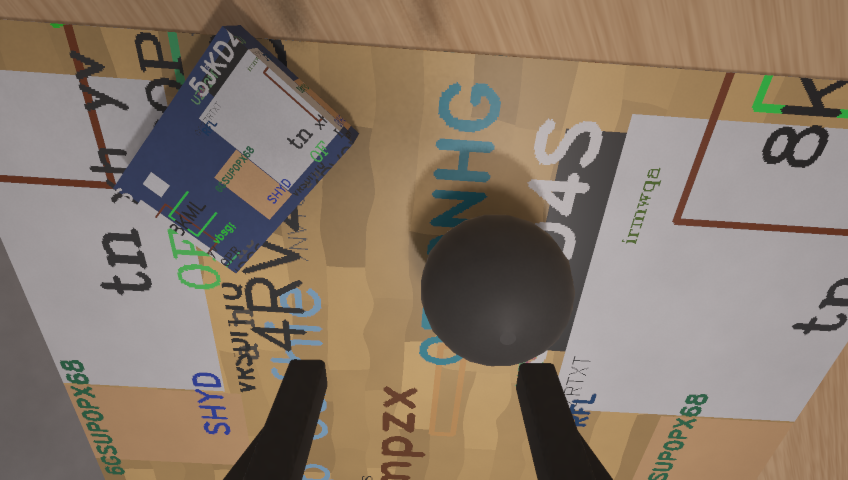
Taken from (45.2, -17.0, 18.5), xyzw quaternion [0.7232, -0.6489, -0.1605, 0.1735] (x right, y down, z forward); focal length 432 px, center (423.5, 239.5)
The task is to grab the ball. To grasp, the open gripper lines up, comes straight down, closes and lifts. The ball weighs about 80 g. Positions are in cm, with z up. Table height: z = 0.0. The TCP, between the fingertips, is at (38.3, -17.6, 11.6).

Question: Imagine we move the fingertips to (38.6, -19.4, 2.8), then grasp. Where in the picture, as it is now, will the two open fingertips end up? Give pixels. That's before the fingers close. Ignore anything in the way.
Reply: (418, 208) and (522, 209)

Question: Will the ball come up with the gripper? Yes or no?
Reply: No
